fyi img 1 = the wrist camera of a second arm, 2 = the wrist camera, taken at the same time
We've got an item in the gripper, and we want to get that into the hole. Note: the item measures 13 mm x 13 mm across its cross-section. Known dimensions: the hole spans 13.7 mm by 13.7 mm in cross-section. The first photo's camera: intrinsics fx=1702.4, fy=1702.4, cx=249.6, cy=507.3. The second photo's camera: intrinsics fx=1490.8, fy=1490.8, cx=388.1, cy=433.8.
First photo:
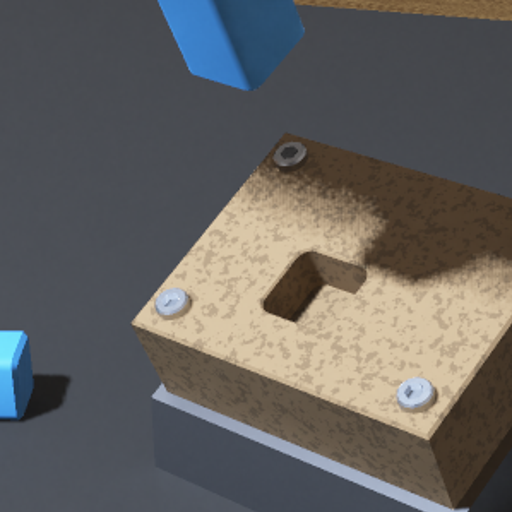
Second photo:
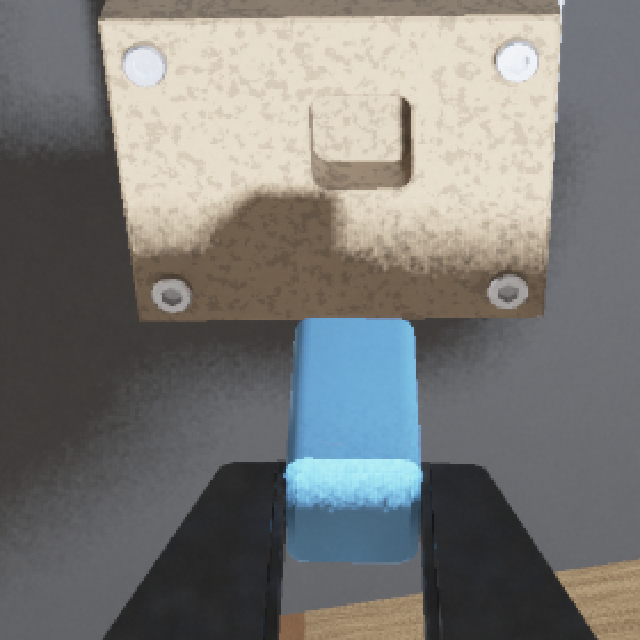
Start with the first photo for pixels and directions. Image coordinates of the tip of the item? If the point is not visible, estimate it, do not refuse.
(248, 55)
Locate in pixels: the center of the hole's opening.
(314, 288)
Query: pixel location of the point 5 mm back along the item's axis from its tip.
(237, 27)
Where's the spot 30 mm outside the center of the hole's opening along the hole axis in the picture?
(260, 153)
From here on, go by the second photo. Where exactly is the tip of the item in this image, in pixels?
(354, 363)
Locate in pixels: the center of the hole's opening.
(360, 144)
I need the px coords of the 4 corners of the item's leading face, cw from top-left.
(303, 320), (405, 321), (403, 405), (304, 404)
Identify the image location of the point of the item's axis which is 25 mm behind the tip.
(353, 504)
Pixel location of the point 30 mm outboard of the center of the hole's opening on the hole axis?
(356, 260)
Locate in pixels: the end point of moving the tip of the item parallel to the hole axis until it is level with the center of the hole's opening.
(361, 175)
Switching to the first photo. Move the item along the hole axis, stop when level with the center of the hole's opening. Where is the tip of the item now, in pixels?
(330, 268)
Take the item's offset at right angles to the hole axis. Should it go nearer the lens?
Yes
